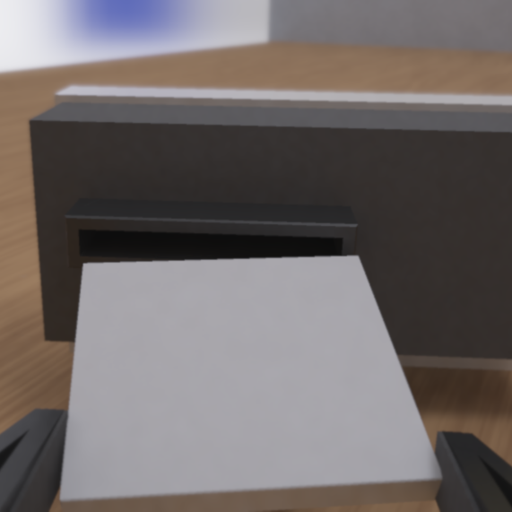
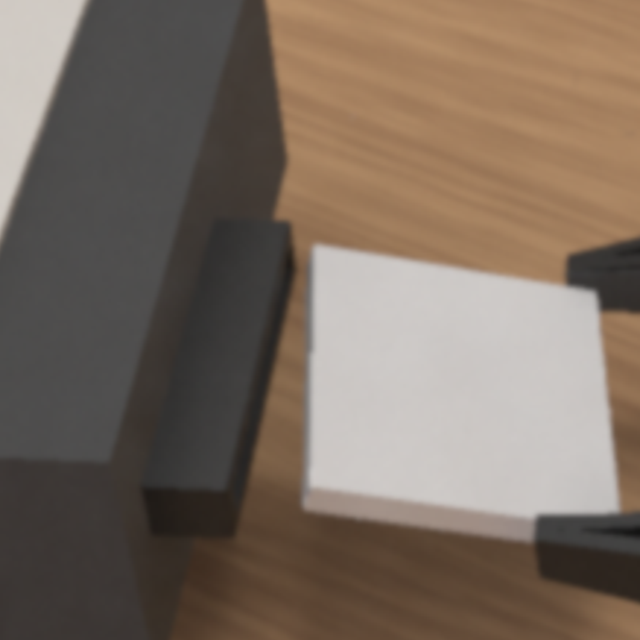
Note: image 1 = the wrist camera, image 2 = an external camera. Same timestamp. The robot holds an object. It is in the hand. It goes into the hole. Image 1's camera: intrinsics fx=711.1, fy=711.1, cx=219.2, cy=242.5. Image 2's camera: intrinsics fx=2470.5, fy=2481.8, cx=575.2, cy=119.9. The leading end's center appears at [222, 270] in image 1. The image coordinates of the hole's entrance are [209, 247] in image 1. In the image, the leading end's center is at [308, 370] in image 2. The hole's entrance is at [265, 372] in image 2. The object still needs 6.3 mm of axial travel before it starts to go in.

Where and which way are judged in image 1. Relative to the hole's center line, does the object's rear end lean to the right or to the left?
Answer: right
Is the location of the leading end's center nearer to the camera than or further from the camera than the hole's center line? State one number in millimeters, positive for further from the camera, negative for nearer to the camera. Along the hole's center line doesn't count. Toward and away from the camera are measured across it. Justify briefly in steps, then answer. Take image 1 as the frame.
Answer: Image 1: leading end at [222, 270], hole at [209, 247]
Image 2: leading end at [308, 370], hole at [265, 372]
Let g be the gap along the axis, d the offset away from image 1's camera, and s the offset to the right in image 1
s ≈ 3.3 mm
In image 1 it looks 3.9 mm out along the axis: 0.34 g + 0.94 d - 0.03 s = 3.9
In image 2 it looks 6.9 mm out along the axis: 0.98 g + 0.12 d + 0.15 s = 6.9
Solving: g = 6.3 mm, d = 2.0 mm
=> +2.0
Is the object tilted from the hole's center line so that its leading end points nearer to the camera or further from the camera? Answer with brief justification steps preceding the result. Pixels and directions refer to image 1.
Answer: Leading end at [222, 270]
50 mm back along its center line: [255, 499]
If it were straight, that would be at [203, 411]
The difference has a component of 92.8 px further from the camera
At about 6.32 px/mm, that's 92.8 / 6.32 = 14.7 mm
Its rear end leans asin(14.7 / 50) = 17° that way, so its leading end points nearer to the camera
=> nearer
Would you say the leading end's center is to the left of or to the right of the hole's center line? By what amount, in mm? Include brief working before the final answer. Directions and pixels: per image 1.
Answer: Leading end at [222, 270], hole at [209, 247]
Gap along the axis ≈ 6.3 mm
Pushed straight in, it lands at [224, 258]
Its miss has a component of 16.4 px to the right
Scale that way ≈ 4.94 px/mm
Offset = 16.4 / 4.94 = 3.3 mm
=> 3.3 mm right
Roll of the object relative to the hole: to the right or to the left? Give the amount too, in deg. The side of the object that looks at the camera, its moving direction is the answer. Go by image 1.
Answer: 1 degree right
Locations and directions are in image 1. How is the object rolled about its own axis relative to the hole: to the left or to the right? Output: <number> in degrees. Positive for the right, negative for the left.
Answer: +1
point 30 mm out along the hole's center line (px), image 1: [197, 308]
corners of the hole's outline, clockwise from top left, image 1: [78, 229], [343, 237], [341, 265], [79, 256]
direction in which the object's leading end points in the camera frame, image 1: [-0.09, -0.61, 0.79]
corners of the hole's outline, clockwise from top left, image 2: [290, 244], [294, 269], [237, 513], [232, 488]
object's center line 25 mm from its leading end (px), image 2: [457, 394]
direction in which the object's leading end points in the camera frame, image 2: [-0.95, -0.18, -0.24]
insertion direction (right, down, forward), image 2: [-1.00, -0.03, 0.08]
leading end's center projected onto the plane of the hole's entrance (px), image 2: [269, 369]
